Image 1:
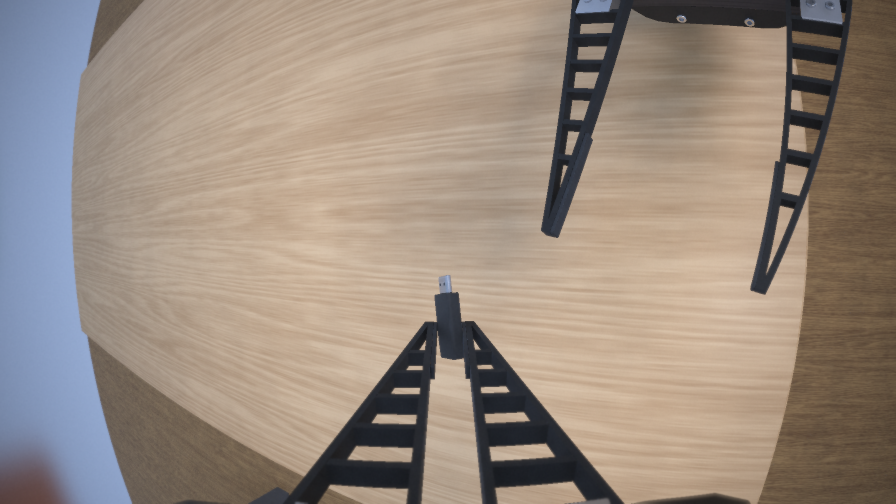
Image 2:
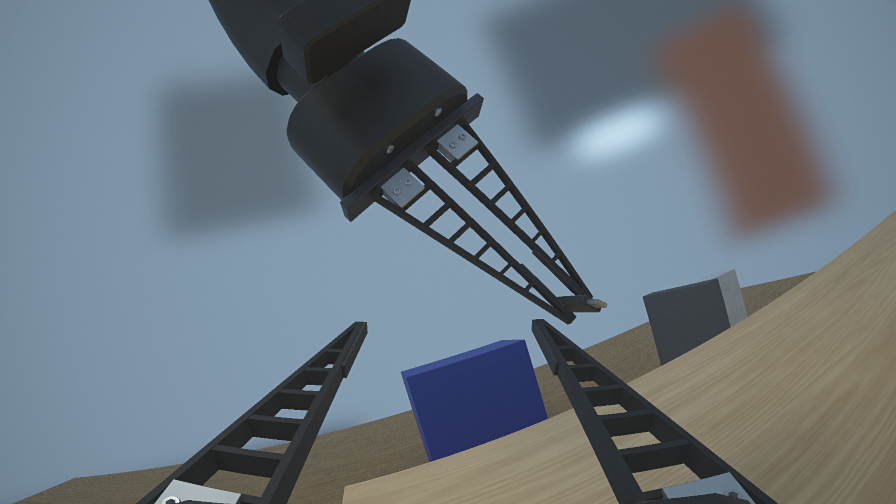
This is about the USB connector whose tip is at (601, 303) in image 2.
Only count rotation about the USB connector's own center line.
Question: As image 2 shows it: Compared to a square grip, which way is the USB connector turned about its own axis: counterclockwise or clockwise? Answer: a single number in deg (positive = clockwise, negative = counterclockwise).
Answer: -25.8
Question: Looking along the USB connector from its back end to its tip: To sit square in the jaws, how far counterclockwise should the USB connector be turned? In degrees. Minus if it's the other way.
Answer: 25.8
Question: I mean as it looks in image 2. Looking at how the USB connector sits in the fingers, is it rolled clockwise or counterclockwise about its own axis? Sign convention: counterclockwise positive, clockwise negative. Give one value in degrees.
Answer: 25.8
